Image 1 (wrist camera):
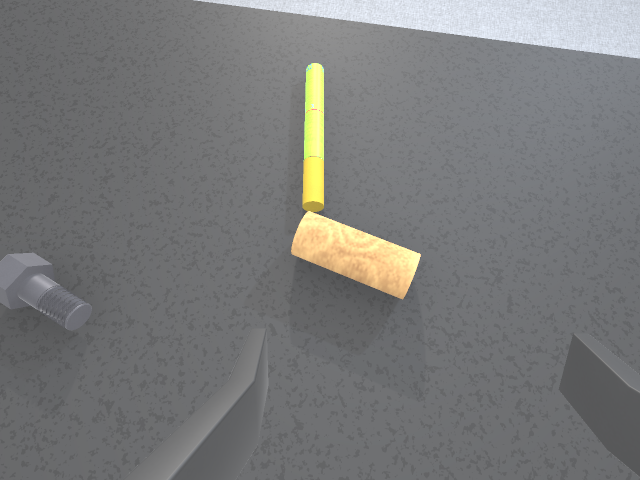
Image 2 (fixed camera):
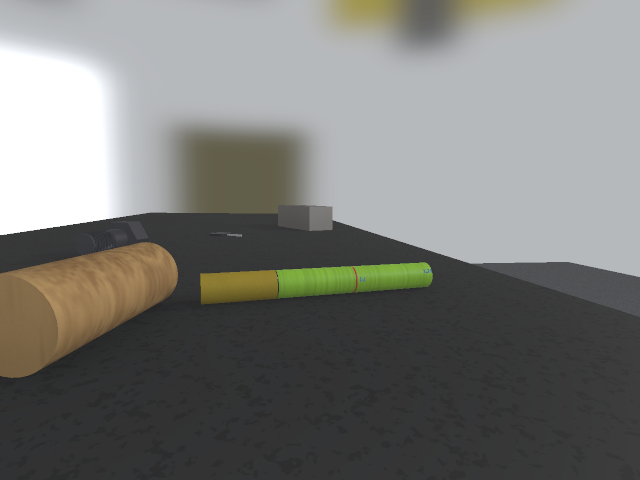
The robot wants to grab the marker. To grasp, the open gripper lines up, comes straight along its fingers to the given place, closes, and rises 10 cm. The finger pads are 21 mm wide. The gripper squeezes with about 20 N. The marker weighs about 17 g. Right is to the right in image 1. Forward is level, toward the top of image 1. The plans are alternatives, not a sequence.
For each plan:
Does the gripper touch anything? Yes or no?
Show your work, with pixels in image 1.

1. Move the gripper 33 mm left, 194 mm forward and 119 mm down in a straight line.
Path of the gripper's tip: (416, 360) to (314, 126)
Height above the table: 145 mm to 26 mm
Nothing is in the way.
Answer: No

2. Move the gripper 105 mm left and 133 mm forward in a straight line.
Path of the gripper's tip: (416, 360) to (152, 53)
Height above the table: 145 mm to 145 mm
Nothing is in the way.
Answer: No
